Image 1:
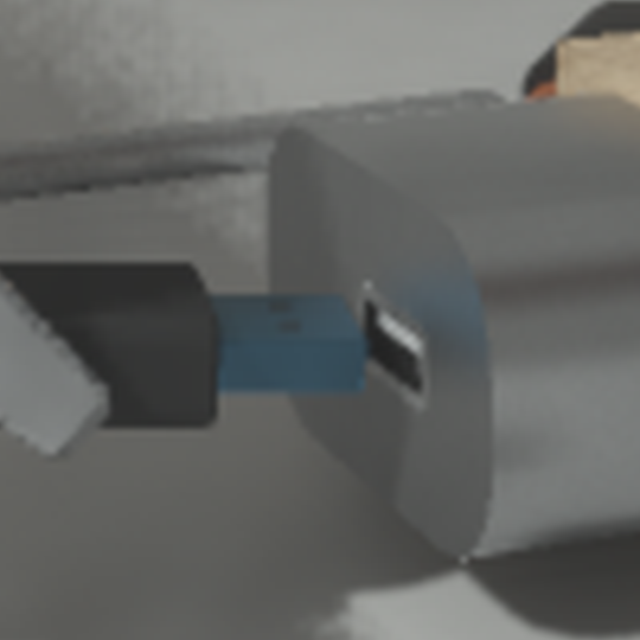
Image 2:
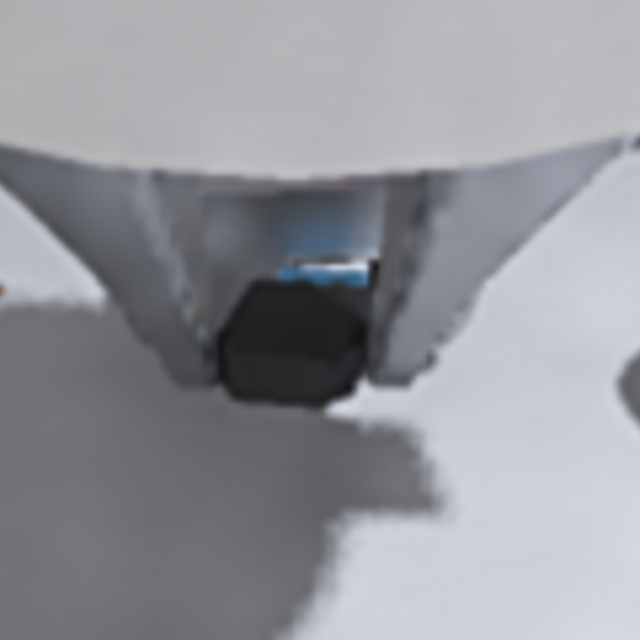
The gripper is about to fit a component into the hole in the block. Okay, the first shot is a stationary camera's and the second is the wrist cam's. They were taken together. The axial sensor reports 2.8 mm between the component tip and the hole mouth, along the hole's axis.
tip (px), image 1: (354, 343)
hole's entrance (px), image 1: (393, 346)
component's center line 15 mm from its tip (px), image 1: (167, 343)
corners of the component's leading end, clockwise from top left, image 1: (343, 294), (368, 340), (365, 394), (340, 347)
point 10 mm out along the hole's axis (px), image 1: (274, 362)
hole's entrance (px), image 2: (335, 275)
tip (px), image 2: (325, 282)
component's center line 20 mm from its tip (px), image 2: (301, 333)
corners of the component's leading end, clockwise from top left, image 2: (285, 265), (367, 270), (366, 299), (284, 293)
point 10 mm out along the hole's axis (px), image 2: (337, 304)
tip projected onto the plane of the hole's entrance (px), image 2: (325, 274)
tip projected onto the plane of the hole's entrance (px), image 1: (386, 339)
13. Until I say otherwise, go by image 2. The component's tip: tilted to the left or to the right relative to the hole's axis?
right
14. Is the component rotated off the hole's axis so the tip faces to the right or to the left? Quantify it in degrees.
10° right
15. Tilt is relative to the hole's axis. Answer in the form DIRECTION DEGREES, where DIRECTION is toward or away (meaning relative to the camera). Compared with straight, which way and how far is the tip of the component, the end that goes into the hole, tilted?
away 5
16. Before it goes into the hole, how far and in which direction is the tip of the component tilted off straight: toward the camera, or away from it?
5° away from the camera
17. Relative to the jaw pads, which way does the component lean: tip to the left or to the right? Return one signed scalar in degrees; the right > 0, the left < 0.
10
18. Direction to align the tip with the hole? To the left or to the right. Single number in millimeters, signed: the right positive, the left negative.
1.5
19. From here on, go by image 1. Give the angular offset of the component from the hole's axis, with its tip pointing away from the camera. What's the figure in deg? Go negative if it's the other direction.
-9
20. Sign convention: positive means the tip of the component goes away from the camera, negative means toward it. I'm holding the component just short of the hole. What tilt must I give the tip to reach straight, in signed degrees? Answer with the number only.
9
